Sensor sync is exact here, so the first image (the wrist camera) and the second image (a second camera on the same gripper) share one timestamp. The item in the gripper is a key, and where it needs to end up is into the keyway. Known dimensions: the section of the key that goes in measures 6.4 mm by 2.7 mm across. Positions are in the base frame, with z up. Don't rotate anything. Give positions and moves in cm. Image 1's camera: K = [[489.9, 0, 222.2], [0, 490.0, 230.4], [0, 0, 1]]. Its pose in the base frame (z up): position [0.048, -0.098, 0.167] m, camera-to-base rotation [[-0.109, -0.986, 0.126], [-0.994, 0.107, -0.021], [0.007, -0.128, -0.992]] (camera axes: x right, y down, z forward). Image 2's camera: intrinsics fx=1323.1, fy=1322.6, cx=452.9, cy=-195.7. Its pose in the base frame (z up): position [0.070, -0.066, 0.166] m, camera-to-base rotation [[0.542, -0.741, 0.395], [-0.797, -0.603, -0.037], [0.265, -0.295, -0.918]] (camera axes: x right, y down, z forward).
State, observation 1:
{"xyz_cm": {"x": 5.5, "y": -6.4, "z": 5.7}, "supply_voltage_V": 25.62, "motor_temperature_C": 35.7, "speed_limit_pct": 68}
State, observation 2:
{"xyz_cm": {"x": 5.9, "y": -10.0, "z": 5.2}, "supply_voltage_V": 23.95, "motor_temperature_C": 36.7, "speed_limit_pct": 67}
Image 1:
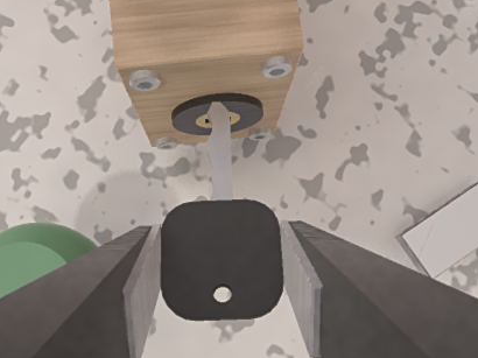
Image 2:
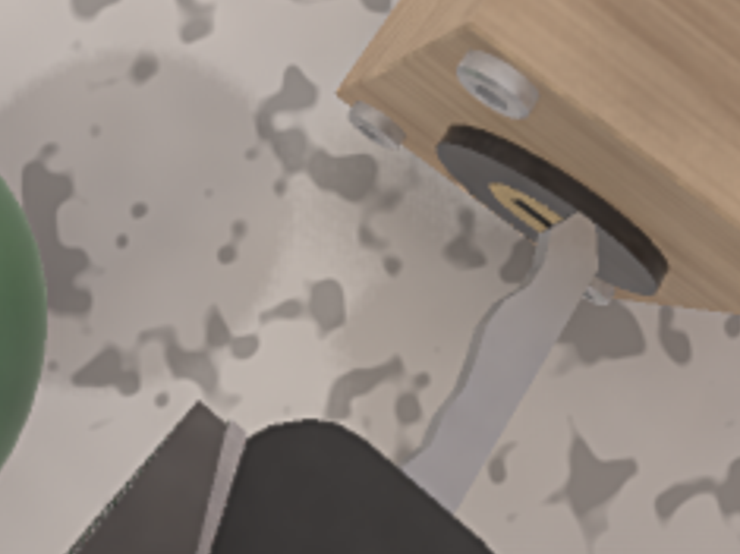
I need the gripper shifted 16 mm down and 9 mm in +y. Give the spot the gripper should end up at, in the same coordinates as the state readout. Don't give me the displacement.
{"x": 5.9, "y": -9.1, "z": 3.6}
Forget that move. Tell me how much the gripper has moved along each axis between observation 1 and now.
{"x": 0.4, "y": -3.6, "z": -0.5}
